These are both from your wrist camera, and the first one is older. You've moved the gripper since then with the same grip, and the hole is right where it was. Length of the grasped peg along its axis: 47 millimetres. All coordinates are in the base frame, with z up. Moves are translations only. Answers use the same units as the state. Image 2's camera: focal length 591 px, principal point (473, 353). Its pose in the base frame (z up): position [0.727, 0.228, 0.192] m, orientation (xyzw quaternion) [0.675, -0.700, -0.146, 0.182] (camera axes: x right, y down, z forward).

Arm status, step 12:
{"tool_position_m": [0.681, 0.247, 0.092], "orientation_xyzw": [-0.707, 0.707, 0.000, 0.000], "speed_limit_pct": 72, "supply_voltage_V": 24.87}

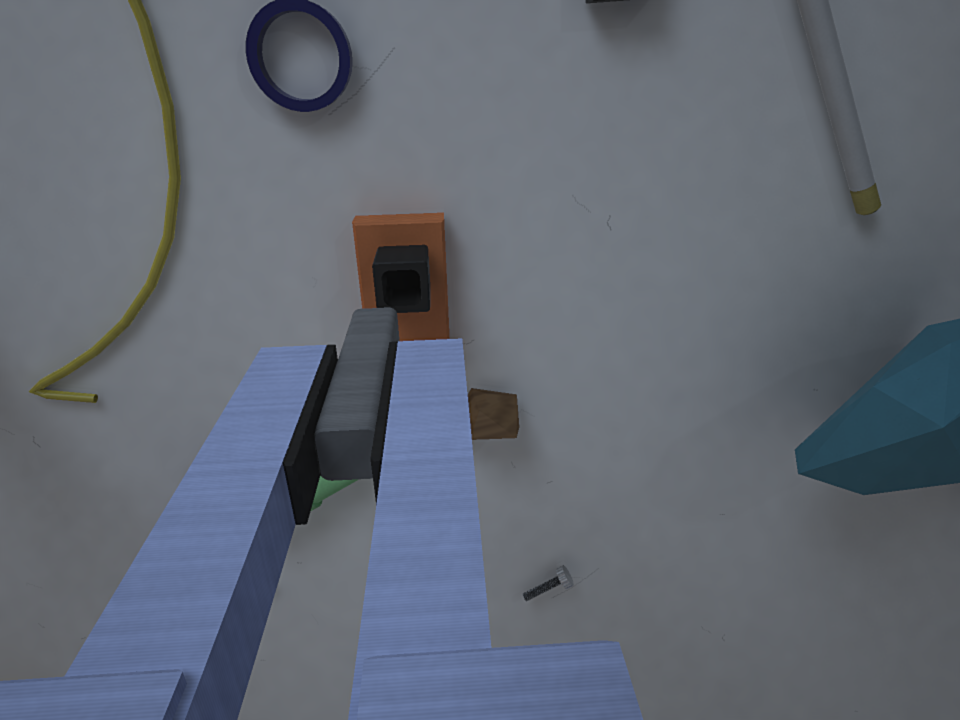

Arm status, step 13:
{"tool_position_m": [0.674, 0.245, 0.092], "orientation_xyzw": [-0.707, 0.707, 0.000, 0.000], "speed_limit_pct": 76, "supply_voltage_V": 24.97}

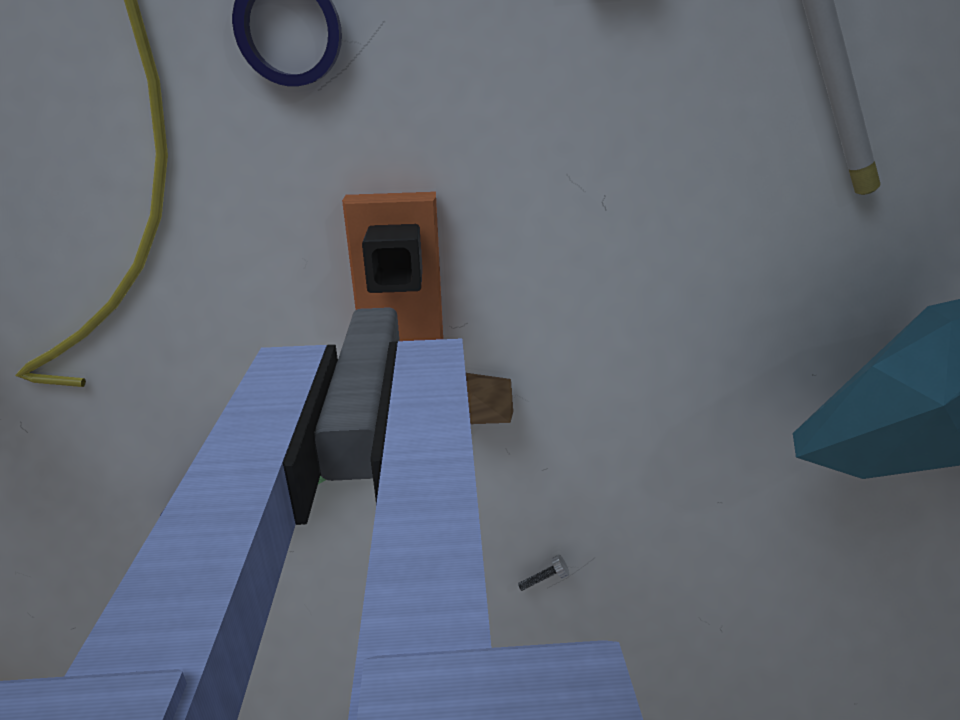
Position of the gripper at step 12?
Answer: [0.681, 0.247, 0.092]
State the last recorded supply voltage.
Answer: 24.97 V
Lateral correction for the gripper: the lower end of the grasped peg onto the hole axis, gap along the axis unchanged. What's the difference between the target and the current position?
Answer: [0.000, -0.001, 0.000]
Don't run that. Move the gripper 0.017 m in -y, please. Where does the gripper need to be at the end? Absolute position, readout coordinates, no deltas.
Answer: [0.674, 0.228, 0.092]
